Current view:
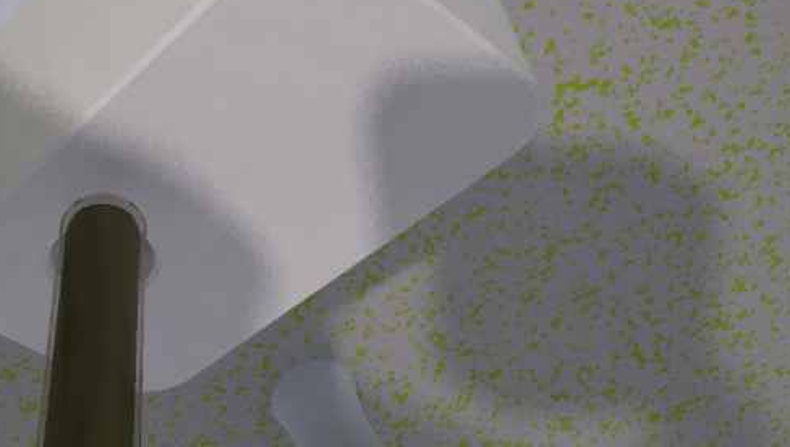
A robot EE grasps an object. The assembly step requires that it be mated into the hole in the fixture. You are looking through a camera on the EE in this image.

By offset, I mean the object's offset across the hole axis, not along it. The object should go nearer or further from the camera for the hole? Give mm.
Further, 13 mm.
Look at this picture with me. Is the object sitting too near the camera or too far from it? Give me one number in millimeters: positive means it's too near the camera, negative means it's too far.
+13 mm
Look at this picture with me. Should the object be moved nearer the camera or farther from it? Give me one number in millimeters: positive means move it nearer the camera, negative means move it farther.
-13 mm
